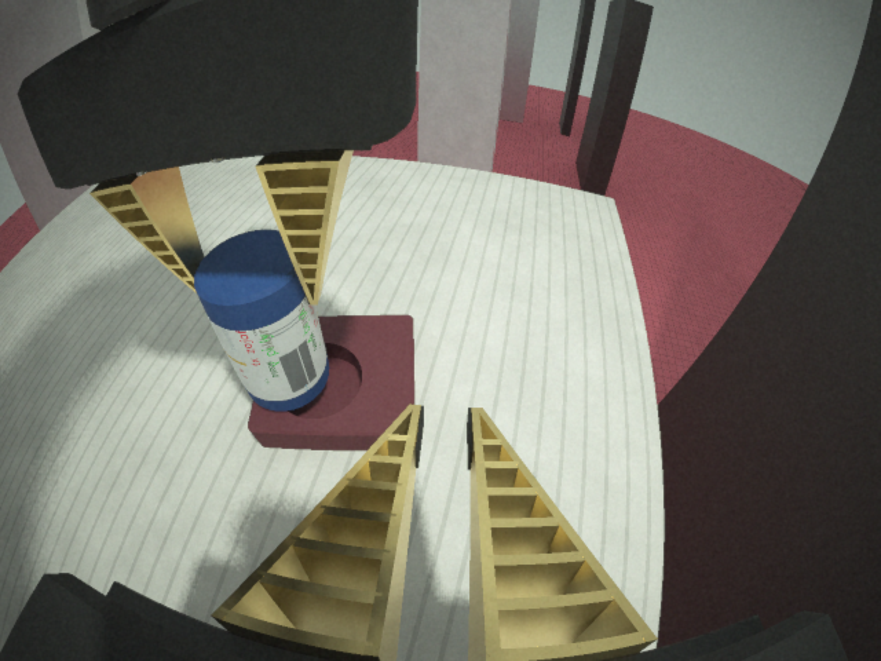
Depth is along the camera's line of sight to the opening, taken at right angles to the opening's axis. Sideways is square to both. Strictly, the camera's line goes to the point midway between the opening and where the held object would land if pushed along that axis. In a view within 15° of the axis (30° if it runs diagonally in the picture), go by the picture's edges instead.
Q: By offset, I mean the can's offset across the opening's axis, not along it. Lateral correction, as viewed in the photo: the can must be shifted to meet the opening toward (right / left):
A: Right
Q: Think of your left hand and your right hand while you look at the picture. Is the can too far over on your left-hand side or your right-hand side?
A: It's too far over on the left-hand side.
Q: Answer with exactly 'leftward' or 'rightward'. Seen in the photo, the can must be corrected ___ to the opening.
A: rightward
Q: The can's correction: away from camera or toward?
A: Toward the camera.
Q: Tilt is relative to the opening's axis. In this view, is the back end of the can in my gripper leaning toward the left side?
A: No
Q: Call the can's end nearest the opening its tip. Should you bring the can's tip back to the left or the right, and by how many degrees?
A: The right, 2°
